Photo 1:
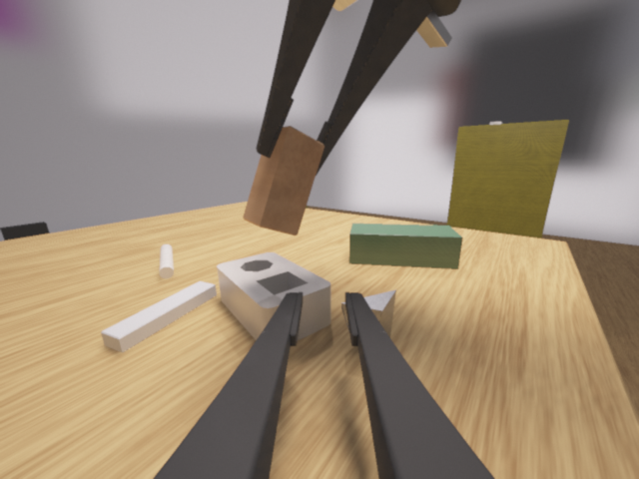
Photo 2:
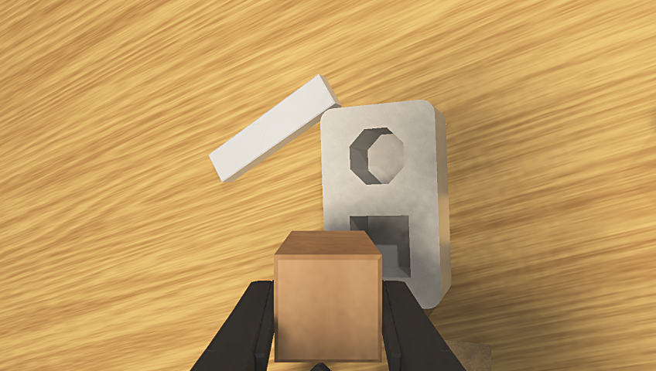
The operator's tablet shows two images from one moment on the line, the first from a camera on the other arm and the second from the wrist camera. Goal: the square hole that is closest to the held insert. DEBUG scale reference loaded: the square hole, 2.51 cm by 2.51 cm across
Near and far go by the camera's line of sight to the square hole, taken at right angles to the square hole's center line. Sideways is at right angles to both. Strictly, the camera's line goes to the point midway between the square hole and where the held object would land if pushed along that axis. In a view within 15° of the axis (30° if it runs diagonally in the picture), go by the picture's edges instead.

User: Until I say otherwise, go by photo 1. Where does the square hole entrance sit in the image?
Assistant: [281, 282]

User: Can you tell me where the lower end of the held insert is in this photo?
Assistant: [269, 227]

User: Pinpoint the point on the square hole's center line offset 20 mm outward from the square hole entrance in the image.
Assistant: [280, 253]

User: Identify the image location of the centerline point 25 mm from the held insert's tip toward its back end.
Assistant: [281, 187]

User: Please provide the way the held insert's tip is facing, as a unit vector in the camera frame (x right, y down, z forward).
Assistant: [-0.29, 0.95, 0.05]

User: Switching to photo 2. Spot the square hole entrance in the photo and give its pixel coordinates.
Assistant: [379, 246]

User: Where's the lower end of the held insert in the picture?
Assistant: [327, 266]

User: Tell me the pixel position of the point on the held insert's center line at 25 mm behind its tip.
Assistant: [327, 281]

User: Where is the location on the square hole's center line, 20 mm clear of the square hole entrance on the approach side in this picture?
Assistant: [364, 253]

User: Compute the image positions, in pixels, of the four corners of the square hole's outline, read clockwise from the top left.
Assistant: [349, 216], [408, 215], [410, 278], [351, 275]

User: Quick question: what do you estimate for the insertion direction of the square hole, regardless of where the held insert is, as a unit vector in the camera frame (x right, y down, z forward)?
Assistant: [0.38, -0.01, 0.93]

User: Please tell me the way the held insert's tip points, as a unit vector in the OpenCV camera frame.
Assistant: [0.00, -0.01, 1.00]

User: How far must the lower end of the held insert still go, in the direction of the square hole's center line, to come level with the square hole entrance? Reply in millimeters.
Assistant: 38 mm

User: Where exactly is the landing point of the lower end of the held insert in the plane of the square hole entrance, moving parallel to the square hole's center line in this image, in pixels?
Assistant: [362, 251]

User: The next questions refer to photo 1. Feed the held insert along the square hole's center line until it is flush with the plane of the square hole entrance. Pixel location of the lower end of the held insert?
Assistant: [273, 286]

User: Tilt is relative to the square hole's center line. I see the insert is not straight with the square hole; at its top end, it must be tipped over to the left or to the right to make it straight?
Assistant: It must be tipped to the left.

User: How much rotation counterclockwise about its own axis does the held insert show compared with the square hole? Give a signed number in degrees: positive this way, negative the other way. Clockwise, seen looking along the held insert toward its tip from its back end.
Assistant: -2

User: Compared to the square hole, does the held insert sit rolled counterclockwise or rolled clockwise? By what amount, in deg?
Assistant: 2 degrees clockwise

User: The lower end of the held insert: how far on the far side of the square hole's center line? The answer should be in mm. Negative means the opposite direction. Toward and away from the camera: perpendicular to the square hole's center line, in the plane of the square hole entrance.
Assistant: -5

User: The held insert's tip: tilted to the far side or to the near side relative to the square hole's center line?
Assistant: Near side

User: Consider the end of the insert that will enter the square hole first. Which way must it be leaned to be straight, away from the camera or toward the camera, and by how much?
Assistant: Away from the camera, 10°

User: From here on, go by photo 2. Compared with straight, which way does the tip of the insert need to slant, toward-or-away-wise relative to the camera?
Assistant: Toward the camera

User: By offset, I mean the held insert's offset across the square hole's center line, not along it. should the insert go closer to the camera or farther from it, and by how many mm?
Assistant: closer to the camera, 8 mm

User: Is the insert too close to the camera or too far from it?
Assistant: Too far
